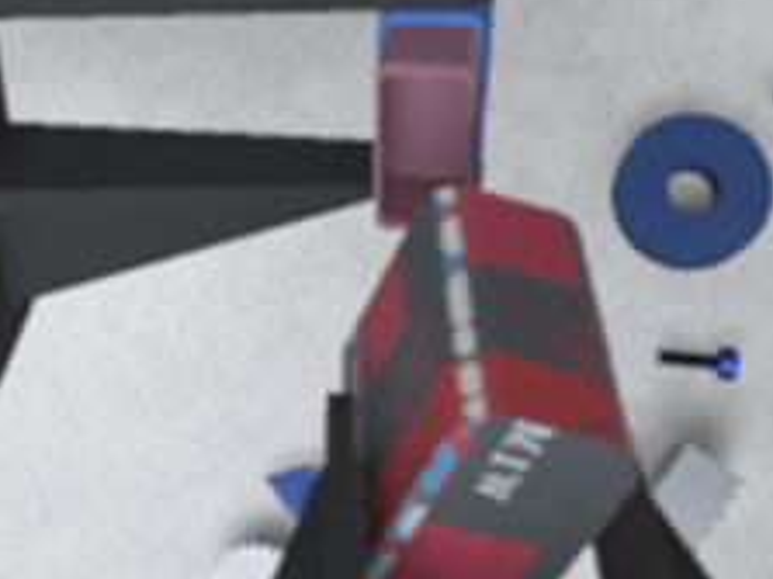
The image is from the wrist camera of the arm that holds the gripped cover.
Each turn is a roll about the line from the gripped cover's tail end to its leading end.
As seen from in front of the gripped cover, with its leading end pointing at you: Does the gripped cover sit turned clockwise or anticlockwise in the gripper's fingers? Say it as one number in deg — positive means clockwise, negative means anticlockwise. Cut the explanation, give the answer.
-20.1

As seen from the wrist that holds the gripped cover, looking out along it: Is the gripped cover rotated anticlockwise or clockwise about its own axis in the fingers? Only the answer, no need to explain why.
Clockwise

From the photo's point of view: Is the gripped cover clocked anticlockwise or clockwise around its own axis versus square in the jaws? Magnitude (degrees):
20.1° clockwise

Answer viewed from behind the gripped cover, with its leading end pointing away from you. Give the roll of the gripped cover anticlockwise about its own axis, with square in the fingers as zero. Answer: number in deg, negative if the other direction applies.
-20.1
